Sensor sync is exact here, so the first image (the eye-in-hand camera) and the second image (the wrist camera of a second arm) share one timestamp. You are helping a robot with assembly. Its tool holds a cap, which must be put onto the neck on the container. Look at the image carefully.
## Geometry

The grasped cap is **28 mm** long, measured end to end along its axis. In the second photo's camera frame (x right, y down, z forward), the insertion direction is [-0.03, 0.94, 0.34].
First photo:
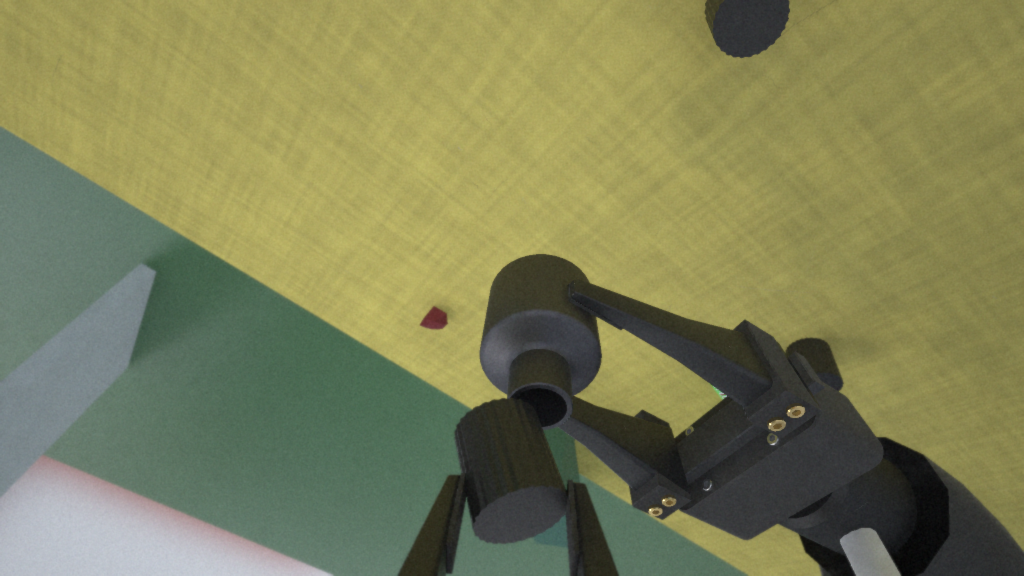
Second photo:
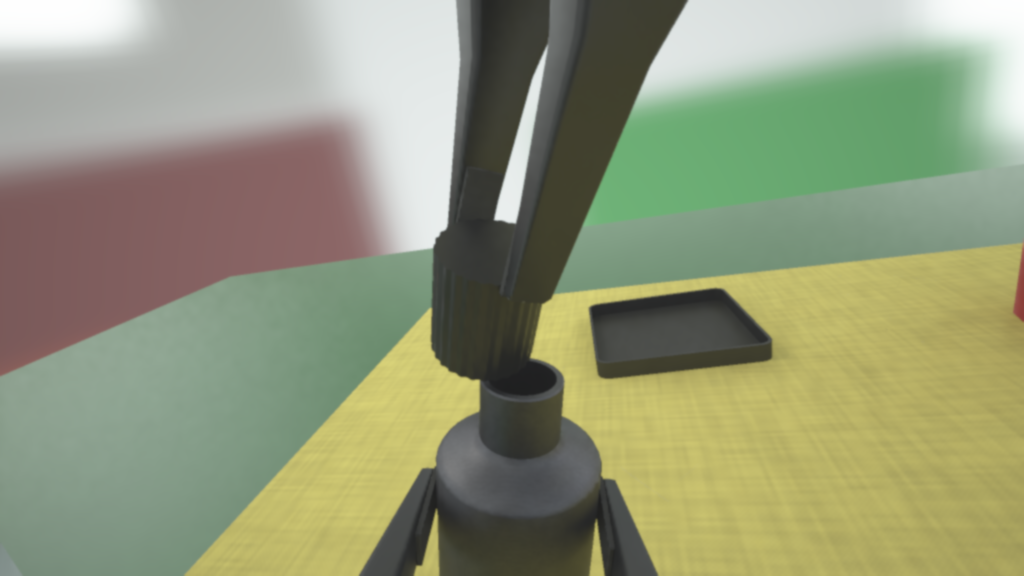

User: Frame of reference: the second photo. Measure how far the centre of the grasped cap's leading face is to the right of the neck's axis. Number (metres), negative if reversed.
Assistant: -0.010
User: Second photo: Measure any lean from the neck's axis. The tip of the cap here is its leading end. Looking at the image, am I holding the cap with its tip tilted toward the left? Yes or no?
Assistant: Yes
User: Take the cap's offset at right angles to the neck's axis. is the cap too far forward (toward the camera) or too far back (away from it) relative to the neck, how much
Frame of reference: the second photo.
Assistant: too far back, 9 mm
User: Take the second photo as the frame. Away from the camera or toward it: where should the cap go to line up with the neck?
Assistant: Toward it
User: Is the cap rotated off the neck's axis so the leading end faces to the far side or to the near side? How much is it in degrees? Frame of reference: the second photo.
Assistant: Far side, 18 degrees
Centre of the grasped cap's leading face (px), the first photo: (496, 427)
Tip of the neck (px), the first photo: (539, 408)
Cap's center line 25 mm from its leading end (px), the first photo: (518, 503)
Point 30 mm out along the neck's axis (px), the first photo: (538, 497)
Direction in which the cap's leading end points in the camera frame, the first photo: [-0.26, -0.57, 0.78]
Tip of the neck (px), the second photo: (522, 376)
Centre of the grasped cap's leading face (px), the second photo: (482, 342)
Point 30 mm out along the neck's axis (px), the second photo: (527, 255)
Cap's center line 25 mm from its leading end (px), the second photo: (491, 261)
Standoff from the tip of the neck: 0.004 m
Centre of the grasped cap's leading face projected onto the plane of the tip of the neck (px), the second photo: (482, 357)
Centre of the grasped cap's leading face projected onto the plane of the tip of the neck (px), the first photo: (497, 416)
